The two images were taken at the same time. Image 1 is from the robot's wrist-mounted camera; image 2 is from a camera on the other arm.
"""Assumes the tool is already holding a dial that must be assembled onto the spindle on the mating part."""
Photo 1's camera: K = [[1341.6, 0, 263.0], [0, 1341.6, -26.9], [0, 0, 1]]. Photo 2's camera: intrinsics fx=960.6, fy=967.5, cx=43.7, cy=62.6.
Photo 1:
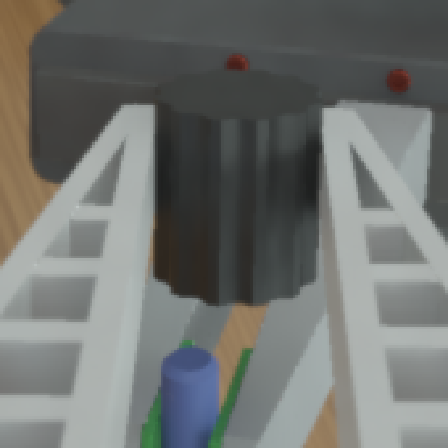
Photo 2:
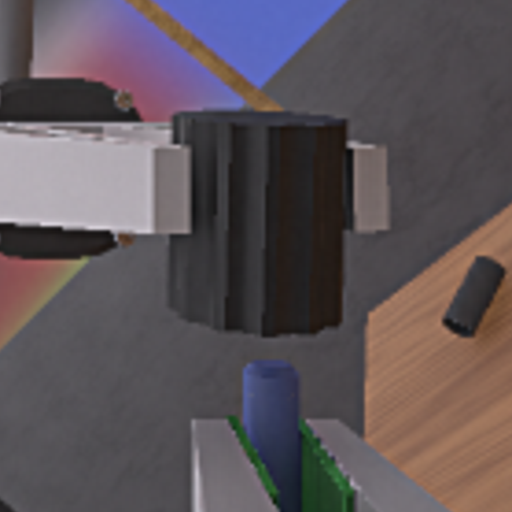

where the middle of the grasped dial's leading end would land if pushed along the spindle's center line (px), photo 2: (255, 379)
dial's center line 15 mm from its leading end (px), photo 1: (237, 158)
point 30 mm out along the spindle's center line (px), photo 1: (191, 141)
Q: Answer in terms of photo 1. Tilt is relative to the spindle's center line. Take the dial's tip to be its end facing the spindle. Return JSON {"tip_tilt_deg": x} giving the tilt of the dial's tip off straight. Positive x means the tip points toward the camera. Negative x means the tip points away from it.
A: {"tip_tilt_deg": 7}
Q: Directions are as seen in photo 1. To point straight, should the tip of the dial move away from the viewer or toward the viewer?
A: away
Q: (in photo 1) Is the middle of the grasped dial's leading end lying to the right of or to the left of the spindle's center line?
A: right
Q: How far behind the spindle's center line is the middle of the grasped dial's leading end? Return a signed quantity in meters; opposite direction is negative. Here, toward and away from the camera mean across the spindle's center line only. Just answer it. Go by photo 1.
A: 0.0074
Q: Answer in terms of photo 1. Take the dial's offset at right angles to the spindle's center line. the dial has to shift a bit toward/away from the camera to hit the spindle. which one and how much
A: toward, 7.4 mm
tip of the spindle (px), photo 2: (271, 363)
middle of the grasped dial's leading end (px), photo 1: (235, 269)
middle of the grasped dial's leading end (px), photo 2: (253, 310)
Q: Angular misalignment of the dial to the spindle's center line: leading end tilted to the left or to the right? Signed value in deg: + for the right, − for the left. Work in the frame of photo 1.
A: 0
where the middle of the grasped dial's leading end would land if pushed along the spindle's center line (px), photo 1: (234, 324)
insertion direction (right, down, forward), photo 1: [-0.02, 0.94, 0.33]
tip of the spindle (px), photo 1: (190, 358)
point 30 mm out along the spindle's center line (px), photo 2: (266, 131)
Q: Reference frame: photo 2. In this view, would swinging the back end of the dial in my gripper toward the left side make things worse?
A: No
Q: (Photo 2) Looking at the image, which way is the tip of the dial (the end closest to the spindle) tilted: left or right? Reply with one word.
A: left
